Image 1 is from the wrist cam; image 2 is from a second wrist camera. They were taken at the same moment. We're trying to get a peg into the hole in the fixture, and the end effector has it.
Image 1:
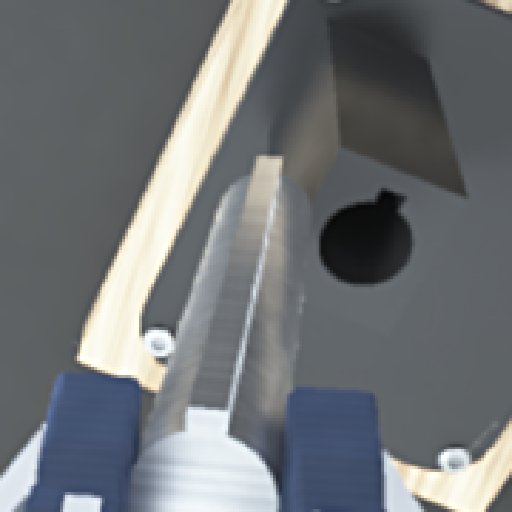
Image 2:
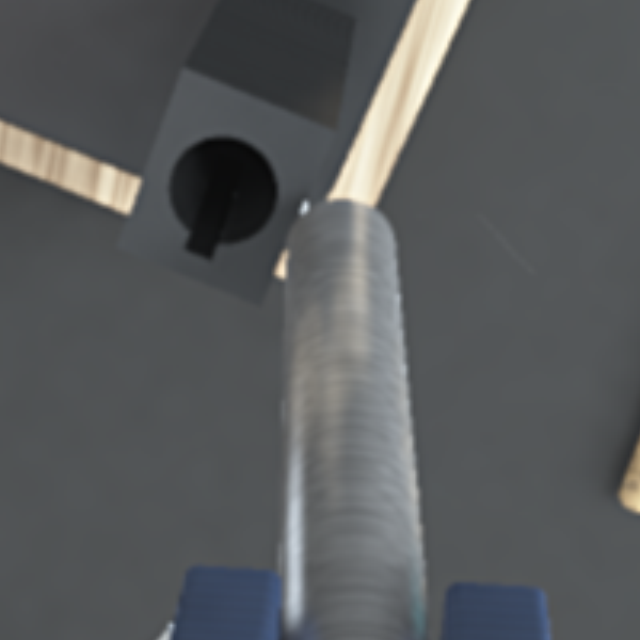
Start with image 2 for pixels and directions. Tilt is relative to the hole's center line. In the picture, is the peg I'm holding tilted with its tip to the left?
Yes
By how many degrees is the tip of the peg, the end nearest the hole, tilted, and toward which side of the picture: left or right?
5° to the left
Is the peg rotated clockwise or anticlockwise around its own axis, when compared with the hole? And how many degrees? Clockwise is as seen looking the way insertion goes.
21 degrees anticlockwise
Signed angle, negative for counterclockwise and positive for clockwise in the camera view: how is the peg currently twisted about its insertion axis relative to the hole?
-21°
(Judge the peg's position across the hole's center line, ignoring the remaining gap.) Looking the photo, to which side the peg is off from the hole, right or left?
Right
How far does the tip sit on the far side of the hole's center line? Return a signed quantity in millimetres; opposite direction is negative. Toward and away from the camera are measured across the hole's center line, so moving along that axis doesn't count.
+2.1
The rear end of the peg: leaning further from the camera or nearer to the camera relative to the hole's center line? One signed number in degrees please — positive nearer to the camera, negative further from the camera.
-7
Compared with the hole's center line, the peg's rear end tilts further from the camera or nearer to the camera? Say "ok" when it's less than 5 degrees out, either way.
Further
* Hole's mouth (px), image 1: [365, 244]
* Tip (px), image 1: [265, 217]
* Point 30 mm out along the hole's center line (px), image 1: [379, 353]
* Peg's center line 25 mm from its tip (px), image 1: [251, 277]
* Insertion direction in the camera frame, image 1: [0.14, -0.52, 0.85]
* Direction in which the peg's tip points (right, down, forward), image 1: [0.20, -0.39, 0.90]
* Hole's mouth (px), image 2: [223, 191]
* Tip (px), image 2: [340, 248]
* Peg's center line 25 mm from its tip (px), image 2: [343, 363]
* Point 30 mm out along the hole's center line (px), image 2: [190, 284]
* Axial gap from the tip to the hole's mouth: 3.8 mm
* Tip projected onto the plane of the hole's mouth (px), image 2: [341, 237]
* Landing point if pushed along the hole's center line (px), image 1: [265, 205]
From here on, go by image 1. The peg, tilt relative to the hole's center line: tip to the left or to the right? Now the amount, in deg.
3 degrees right
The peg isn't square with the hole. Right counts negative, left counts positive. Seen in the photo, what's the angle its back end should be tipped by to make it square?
-3°
